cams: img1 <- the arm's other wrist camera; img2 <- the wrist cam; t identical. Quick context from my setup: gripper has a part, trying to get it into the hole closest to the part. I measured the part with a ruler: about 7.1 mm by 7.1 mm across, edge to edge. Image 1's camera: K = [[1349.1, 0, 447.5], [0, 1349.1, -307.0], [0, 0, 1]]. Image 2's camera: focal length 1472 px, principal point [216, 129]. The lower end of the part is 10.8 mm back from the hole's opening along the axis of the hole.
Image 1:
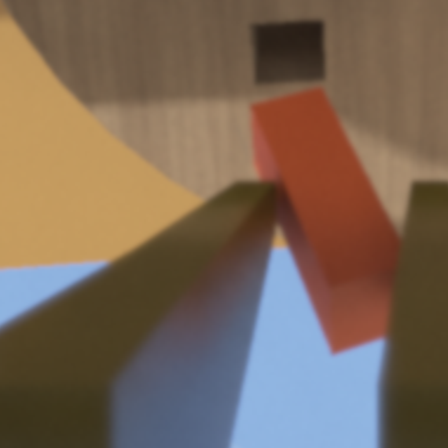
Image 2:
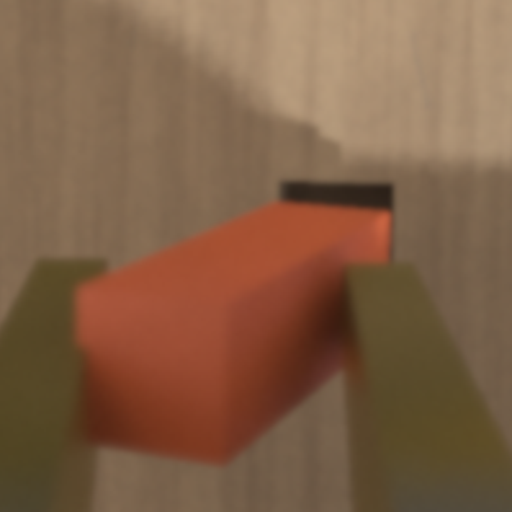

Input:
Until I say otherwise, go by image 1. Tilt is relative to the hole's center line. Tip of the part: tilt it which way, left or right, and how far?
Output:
17° to the right

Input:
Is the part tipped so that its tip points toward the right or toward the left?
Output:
Its tip points toward the left.

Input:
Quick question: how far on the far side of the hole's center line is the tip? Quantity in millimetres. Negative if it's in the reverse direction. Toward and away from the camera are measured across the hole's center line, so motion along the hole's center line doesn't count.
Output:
0.6

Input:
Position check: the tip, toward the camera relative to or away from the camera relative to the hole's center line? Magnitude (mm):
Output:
0.6 mm away

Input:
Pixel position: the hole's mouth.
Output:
[288, 52]

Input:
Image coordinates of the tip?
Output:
[287, 125]

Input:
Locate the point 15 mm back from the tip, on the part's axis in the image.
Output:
[336, 231]

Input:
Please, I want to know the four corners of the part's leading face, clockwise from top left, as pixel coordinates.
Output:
[250, 104], [321, 86], [324, 145], [253, 164]

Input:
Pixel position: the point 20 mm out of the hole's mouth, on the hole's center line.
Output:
[287, 187]

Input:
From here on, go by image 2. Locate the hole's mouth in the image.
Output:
[335, 239]

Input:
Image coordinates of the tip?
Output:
[329, 266]

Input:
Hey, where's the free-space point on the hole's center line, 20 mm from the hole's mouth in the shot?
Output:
[323, 315]

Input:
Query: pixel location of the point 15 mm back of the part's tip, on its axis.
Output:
[231, 326]

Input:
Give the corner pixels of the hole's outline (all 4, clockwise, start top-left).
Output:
[279, 181], [394, 184], [391, 297], [277, 292]

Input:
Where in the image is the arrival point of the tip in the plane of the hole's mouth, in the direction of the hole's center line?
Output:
[335, 230]

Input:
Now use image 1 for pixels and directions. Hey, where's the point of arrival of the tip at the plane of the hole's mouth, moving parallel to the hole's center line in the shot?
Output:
[288, 57]
